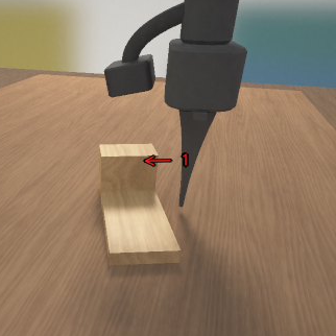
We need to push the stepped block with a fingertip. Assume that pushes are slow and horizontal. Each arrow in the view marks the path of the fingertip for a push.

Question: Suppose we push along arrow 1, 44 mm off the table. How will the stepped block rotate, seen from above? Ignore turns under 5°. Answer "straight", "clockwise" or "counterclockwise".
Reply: counterclockwise
